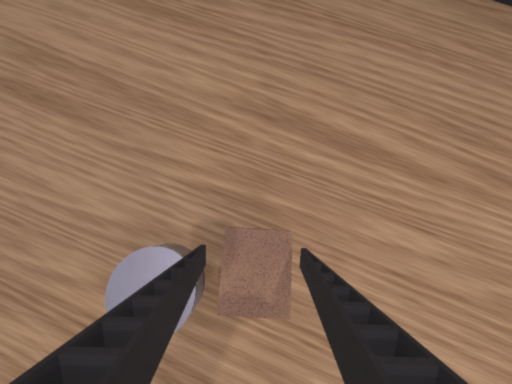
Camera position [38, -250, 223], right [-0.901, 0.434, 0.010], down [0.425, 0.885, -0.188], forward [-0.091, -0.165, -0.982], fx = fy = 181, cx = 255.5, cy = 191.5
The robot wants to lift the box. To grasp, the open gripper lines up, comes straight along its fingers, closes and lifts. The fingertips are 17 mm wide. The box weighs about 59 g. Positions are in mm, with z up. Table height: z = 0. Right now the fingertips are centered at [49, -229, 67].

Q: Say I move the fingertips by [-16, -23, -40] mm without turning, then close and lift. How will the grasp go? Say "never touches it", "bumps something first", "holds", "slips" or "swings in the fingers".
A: holds

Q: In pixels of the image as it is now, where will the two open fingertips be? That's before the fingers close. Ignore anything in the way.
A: [221, 221] and [293, 224]

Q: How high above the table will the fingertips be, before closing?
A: 27 mm

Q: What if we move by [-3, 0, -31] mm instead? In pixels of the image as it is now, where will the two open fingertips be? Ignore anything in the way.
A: [216, 248] and [294, 250]

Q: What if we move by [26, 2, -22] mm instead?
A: [187, 265] and [271, 268]

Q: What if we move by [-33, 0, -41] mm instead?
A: [245, 234] and [318, 236]
